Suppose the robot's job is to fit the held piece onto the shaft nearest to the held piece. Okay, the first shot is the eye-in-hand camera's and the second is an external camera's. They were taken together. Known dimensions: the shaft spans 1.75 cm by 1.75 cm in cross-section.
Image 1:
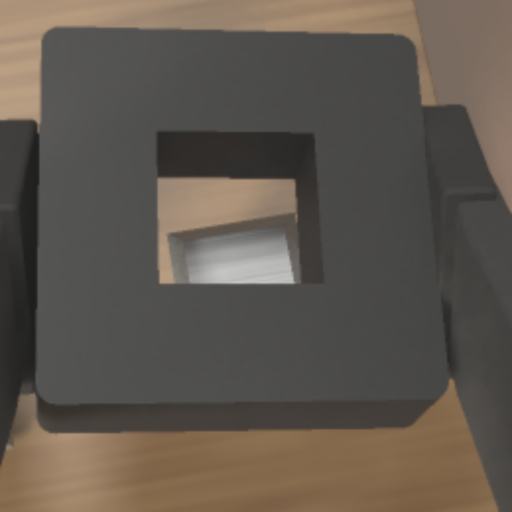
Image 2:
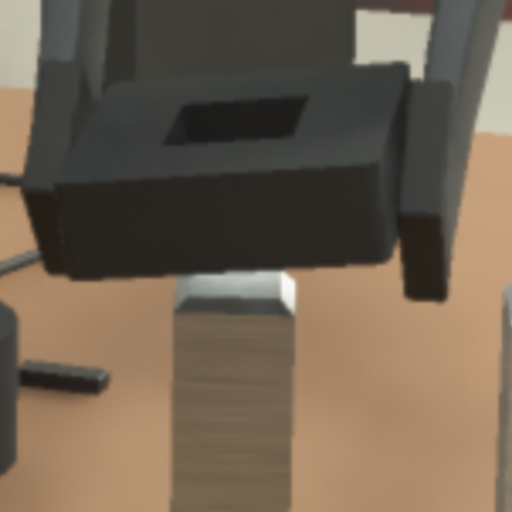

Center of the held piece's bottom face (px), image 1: x=224, y=248
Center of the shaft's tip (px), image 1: x=241, y=282
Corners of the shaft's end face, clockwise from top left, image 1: x=182, y=241, x=283, y=224, x=301, y=323, x=199, y=341
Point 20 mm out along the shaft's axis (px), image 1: x=241, y=244
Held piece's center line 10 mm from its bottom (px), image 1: x=234, y=220
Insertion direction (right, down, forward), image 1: [-0.01, 0.31, 0.95]
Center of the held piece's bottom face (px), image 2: x=248, y=216
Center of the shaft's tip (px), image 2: x=235, y=283
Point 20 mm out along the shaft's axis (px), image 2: x=237, y=151
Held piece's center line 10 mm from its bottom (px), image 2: x=240, y=151
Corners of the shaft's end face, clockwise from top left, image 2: x=190, y=269, x=281, y=271, x=281, y=298, x=187, y=295
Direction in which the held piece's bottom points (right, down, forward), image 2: [0.16, 0.95, 0.27]
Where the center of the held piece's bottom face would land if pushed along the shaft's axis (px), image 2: x=247, y=288
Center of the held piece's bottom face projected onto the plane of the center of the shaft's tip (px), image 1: x=225, y=268

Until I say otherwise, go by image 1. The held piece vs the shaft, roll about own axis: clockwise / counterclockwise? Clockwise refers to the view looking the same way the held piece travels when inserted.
Clockwise

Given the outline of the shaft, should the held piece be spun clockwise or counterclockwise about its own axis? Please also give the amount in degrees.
Counterclockwise, 8 degrees

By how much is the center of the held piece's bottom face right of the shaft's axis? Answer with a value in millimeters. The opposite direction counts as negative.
-2.1

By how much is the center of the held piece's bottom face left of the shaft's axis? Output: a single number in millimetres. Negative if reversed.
2.1

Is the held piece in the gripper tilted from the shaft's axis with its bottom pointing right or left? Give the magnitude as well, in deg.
Left, 7 degrees

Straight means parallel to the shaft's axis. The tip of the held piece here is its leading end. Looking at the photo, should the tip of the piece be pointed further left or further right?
It should be pointed further right.

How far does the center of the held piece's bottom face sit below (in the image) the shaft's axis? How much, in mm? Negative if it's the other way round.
-1.8

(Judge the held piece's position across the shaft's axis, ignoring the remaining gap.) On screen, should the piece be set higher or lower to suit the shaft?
lower

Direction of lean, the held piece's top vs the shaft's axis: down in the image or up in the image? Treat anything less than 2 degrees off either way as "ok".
Up

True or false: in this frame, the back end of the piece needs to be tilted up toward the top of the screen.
False
